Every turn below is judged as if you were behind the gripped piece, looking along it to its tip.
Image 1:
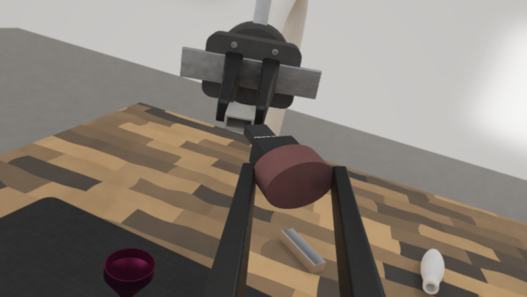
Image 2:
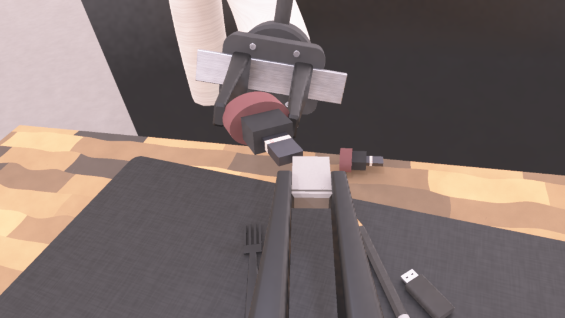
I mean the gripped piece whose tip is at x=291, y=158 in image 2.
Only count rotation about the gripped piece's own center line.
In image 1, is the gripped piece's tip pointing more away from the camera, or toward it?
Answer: Away
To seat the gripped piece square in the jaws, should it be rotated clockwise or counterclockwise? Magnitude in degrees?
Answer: Counterclockwise, 12°
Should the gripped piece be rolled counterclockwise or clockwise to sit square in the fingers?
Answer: Counterclockwise
